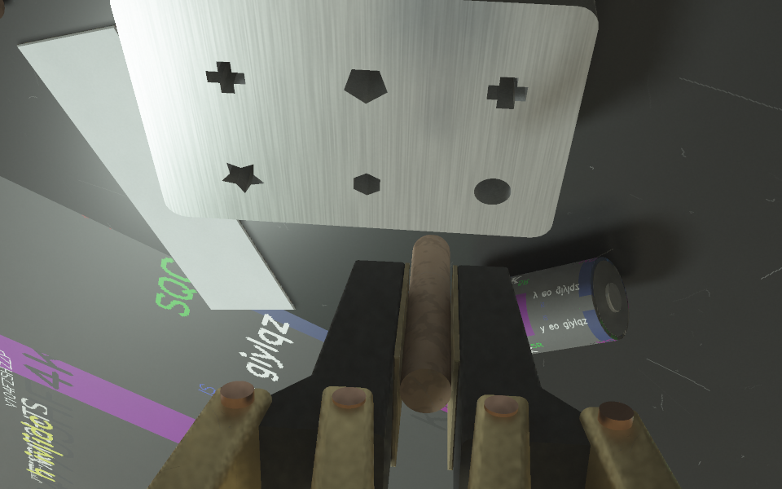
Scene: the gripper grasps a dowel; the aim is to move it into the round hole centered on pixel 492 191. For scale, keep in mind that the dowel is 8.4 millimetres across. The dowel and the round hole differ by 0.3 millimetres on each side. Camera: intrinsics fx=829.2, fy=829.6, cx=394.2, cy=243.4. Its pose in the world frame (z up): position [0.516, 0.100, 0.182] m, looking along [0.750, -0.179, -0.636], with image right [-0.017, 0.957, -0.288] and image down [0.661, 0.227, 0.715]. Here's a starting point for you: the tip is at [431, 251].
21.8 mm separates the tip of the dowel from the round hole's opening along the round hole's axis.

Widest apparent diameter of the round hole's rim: 37 px
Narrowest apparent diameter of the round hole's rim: 26 px
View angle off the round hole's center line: 45°
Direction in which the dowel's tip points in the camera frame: [0.06, -0.38, 0.92]
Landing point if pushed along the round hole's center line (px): [434, 184]

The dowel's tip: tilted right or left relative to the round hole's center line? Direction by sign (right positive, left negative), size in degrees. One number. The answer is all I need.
-1

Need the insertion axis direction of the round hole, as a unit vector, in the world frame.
[0.00, -0.22, -0.97]

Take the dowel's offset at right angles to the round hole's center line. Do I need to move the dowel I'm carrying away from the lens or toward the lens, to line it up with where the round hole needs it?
I need to move it away from the lens.

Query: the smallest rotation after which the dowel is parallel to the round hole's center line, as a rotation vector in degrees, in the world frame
[0, 25, -6]

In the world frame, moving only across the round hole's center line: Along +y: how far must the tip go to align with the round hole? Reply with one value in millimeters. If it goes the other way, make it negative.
13.9

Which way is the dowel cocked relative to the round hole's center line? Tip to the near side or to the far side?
Far side

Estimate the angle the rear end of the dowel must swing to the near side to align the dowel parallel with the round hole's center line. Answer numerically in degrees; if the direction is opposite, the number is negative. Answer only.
-26

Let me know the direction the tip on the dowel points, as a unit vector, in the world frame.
[0.44, -0.20, -0.88]

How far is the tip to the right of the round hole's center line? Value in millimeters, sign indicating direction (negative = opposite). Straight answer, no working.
-14.1
